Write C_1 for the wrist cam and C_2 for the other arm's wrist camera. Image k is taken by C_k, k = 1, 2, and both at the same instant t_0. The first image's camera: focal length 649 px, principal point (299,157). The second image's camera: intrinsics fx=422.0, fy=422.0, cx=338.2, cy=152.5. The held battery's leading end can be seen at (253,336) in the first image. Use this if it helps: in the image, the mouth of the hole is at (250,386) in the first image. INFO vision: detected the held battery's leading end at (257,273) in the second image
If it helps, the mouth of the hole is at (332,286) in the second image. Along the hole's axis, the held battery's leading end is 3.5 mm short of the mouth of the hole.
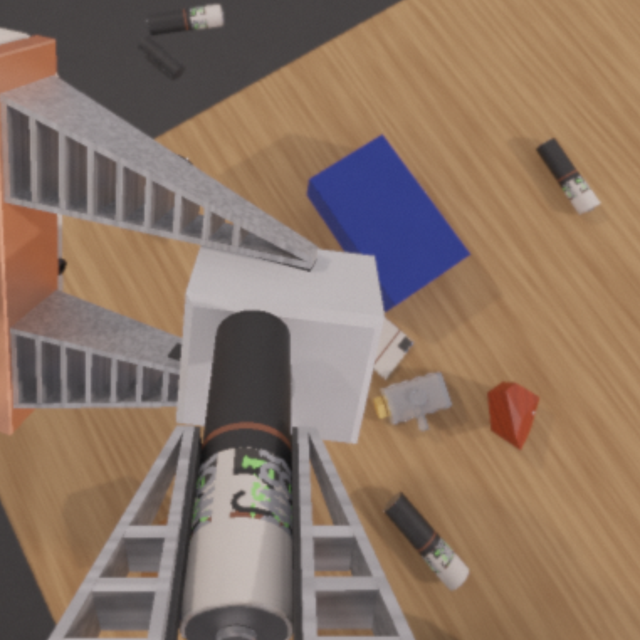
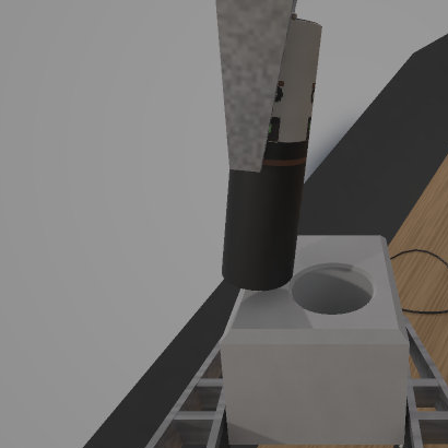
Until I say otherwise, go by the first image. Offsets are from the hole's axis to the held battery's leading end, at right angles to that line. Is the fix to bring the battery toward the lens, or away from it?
Away from the lens, 15.2 mm.
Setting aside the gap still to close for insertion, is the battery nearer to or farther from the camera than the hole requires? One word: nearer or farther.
nearer
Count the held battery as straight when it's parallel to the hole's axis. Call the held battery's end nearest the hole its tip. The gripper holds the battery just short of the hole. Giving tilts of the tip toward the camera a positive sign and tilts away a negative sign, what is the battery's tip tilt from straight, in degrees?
+8°
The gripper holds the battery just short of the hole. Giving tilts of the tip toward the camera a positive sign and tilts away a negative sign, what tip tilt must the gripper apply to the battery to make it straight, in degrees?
-8°
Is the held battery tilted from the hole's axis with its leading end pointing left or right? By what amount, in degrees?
Left, 3°
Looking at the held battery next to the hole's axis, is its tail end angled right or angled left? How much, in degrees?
Right, 3°
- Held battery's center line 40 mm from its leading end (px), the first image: (241,550)
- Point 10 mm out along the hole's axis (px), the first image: (245,423)
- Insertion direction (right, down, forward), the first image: [0.02, -0.38, 0.93]
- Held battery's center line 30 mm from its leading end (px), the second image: (271,129)
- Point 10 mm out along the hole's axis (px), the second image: (332,242)
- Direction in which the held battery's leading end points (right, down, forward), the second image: [-0.13, 0.97, 0.22]
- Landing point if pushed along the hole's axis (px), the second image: (258,288)
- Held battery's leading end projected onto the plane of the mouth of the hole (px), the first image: (254,324)
